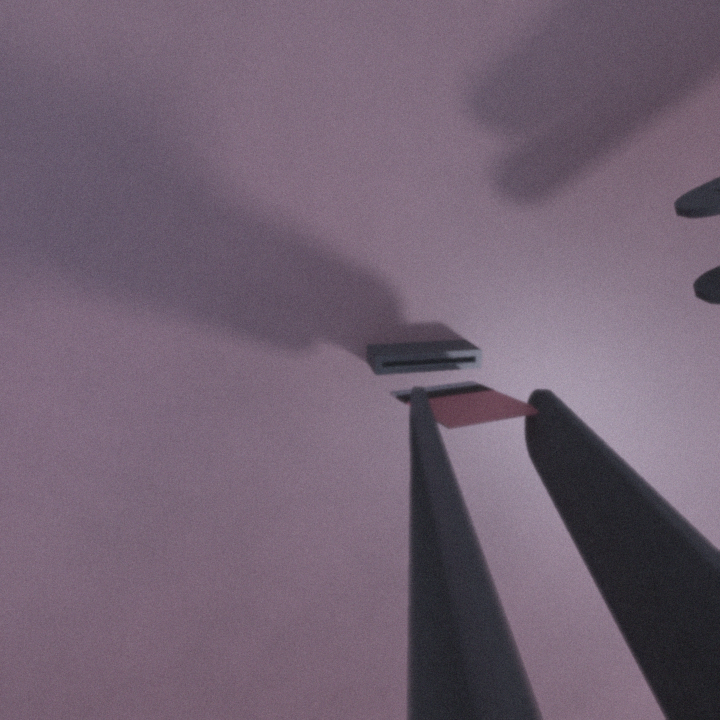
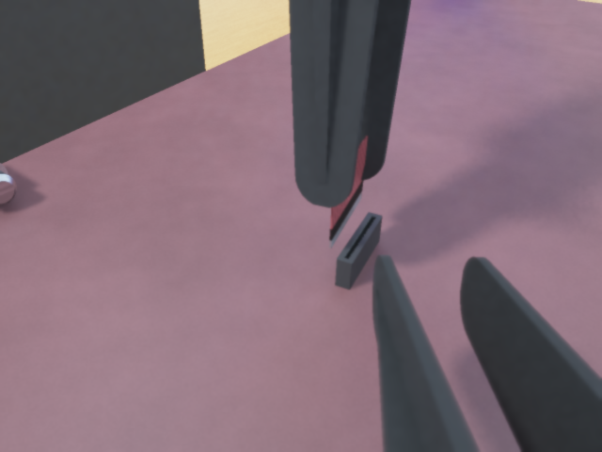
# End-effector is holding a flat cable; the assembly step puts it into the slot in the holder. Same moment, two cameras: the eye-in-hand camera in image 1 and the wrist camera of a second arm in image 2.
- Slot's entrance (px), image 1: (429, 362)
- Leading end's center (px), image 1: (432, 387)
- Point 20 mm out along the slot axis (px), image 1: (455, 386)
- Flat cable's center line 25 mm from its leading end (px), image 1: (487, 413)
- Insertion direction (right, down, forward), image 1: [-0.19, -0.29, 0.94]
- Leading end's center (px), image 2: (345, 221)
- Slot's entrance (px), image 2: (360, 236)
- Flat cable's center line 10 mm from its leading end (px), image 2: (347, 202)
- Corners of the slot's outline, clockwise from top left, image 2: (371, 216), (375, 217), (348, 258), (344, 257)
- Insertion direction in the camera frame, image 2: [-0.01, 0.81, 0.58]
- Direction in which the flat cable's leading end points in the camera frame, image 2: [0.01, 0.66, 0.75]
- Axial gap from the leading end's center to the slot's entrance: 4.2 mm
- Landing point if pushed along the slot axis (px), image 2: (345, 231)
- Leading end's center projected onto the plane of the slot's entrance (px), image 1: (427, 382)

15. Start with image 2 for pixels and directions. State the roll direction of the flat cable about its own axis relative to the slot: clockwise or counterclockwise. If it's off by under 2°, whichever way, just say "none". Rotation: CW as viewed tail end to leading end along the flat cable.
none

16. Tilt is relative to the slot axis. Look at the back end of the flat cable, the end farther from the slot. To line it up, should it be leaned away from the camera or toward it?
Away

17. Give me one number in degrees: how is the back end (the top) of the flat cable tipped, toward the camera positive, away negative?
+12.9°

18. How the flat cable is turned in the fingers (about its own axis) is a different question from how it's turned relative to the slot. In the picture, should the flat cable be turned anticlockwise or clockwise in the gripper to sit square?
clockwise

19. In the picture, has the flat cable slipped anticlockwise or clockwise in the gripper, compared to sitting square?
anticlockwise

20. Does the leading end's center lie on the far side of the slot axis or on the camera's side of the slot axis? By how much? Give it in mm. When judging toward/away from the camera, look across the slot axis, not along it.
Far side, 2.2 mm
